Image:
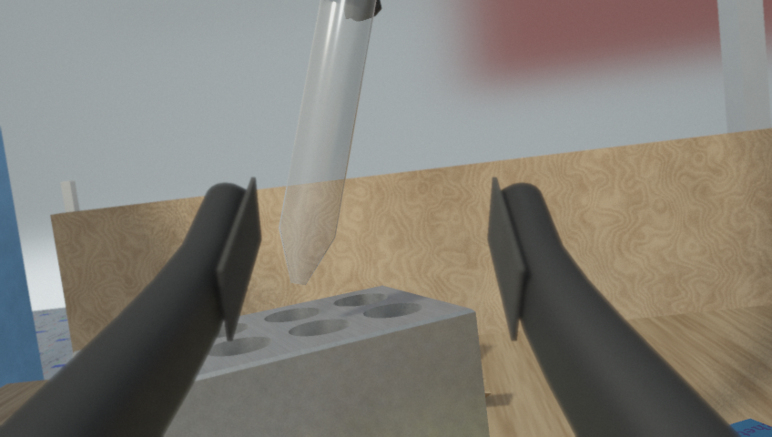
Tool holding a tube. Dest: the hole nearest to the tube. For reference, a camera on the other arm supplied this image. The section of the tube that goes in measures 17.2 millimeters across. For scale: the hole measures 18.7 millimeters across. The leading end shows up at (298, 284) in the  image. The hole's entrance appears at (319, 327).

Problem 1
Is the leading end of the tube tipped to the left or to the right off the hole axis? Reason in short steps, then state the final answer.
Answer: Leading end at (298, 284)
50 mm back along its center line: (326, 122)
If it were straight, that would be at (275, 115)
The difference has a component of 50.8 px to the right
At about 3.37 px/mm, that's 50.8 / 3.37 = 15.1 mm
Its tail end leans asin(15.1 / 50) = 18° that way, so its leading end points to the left
So: Left
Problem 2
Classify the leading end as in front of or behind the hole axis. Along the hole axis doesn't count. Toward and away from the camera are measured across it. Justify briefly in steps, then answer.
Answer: Leading end at (298, 284), hole at (319, 327)
Gap along the axis ≈ 13.4 mm
Pushed straight in, it lands at (304, 327)
Its miss has a component of 1.8 px away from the viewer
Scale that way ≈ 0.77 px/mm
Offset = 1.8 / 0.77 = 2.3 mm
So: Behind
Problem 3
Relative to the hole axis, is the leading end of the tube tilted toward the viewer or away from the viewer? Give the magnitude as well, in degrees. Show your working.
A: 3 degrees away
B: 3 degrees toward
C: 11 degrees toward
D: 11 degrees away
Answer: If it were straight, the tube would be seen about 80° from end-on
It's seen about 91° from end-on
Its tail end leans 91 - 80 = 11° away from the viewer, so its leading end points toward the viewer
So: C
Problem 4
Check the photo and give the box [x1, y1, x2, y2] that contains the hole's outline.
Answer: [288, 319, 351, 336]
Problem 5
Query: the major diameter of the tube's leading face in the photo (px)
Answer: 14 px
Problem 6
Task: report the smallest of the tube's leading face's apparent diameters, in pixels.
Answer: 0 px
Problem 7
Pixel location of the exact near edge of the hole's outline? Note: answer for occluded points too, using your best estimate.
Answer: (321, 334)
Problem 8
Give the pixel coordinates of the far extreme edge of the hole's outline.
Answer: (318, 320)
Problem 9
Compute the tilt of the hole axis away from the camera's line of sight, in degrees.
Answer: 77 degrees
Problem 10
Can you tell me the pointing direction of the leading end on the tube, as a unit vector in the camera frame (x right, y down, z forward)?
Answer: [-0.16, 0.98, -0.12]
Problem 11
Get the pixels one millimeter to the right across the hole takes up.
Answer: 3.4
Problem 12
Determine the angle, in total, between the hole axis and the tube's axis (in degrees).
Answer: 20 degrees
